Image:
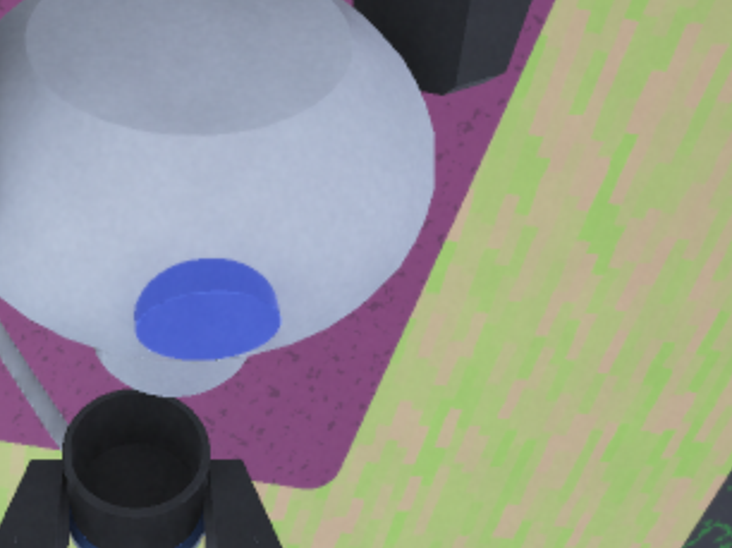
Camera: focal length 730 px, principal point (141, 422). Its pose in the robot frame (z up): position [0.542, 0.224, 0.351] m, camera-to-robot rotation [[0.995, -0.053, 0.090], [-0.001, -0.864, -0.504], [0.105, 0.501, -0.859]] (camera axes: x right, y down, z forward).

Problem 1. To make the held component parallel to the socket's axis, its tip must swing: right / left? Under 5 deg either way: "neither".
neither
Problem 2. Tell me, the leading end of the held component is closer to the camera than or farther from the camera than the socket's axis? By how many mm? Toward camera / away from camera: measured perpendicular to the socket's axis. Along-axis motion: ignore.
farther, 0.5 mm
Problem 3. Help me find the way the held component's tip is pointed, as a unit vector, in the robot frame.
[0.05, -0.89, -0.46]
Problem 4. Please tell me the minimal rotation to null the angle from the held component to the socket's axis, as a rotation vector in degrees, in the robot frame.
[0, 0, 0]
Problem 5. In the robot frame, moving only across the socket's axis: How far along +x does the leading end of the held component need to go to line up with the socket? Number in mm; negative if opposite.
-4.7
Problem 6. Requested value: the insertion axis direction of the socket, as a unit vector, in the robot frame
[0.05, -0.89, -0.46]
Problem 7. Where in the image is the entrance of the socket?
(136, 448)
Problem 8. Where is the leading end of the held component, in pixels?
(171, 333)
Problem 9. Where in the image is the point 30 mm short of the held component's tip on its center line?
(182, 131)
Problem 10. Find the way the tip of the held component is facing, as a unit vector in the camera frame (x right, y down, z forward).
[0.00, 0.53, 0.85]
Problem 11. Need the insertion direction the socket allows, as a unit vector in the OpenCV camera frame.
[0.00, 0.53, 0.85]
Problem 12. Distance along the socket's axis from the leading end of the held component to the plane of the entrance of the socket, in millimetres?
28.7 mm
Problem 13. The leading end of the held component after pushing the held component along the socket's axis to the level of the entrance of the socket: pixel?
(165, 446)
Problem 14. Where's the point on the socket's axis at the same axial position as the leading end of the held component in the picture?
(134, 336)
